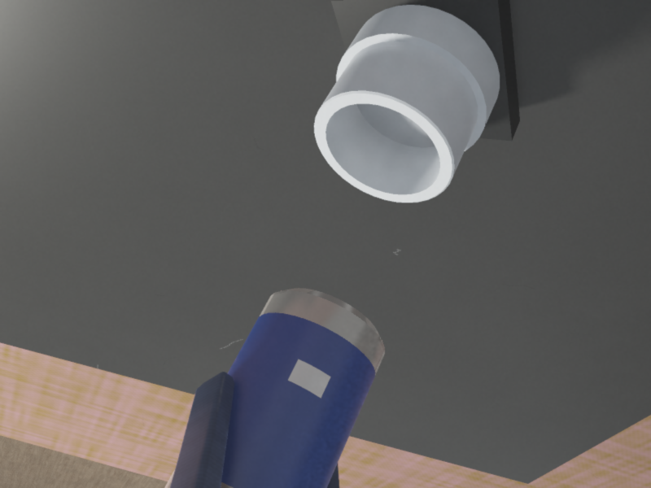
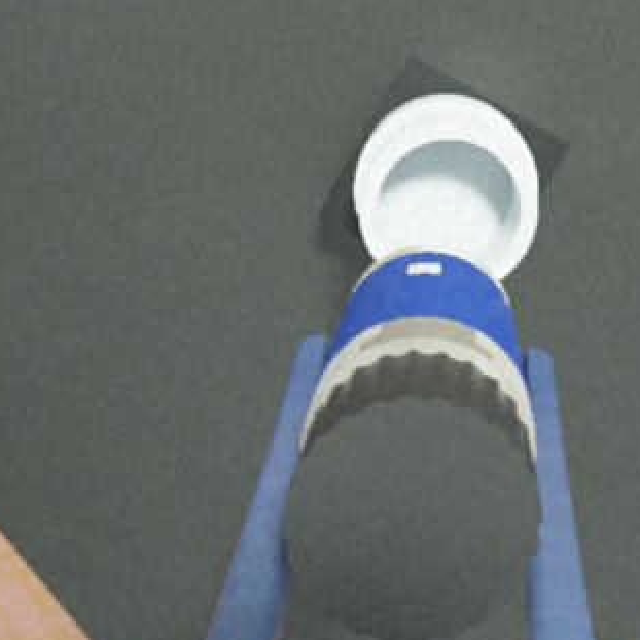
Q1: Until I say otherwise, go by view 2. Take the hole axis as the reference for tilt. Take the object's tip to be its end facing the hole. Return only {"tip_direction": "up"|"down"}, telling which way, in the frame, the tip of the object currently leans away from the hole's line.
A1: {"tip_direction": "down"}

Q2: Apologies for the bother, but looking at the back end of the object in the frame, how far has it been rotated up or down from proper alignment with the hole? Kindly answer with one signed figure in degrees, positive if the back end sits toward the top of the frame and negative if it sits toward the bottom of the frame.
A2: +2°

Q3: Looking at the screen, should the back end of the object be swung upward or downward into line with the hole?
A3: downward

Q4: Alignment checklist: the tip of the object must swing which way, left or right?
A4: left

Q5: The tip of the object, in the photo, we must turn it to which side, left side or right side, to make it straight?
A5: left

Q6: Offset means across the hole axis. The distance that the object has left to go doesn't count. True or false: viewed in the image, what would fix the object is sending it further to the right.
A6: True

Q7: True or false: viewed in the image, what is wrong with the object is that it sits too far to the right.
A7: False

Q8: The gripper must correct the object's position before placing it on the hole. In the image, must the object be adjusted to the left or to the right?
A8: To the right

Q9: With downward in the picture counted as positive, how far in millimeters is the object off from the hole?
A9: +5.9 mm
